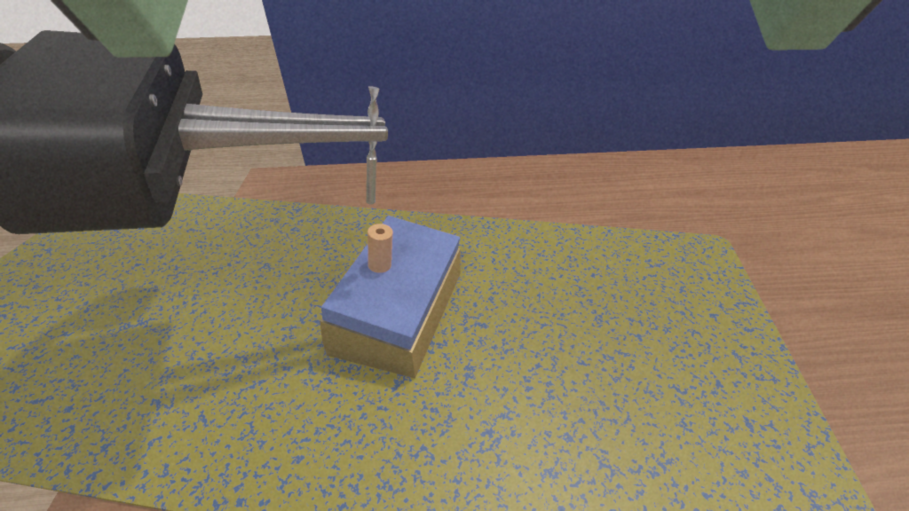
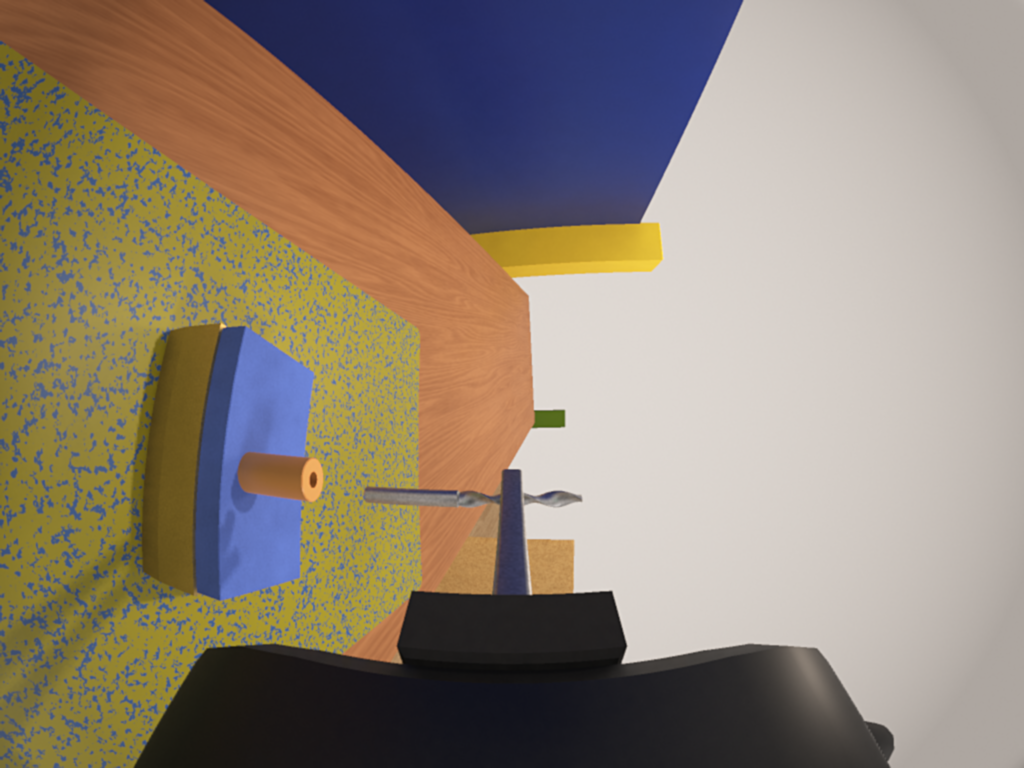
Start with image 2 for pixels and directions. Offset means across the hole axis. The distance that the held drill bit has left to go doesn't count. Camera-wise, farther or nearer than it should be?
Nearer

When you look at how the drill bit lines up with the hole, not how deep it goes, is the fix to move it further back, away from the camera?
Yes

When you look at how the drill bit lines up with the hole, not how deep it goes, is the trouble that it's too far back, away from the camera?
No

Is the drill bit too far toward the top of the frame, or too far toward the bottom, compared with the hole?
Too far toward the bottom

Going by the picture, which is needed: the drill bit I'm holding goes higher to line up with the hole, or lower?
higher

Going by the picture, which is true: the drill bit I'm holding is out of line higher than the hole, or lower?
lower
